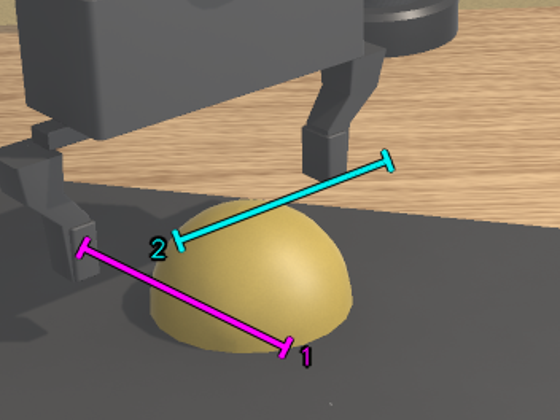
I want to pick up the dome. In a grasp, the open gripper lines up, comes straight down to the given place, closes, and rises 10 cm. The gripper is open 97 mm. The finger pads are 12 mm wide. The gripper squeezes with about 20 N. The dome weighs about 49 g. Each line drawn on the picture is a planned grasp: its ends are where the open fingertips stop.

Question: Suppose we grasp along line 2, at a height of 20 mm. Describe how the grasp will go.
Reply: A finger hits the dome on the way in.
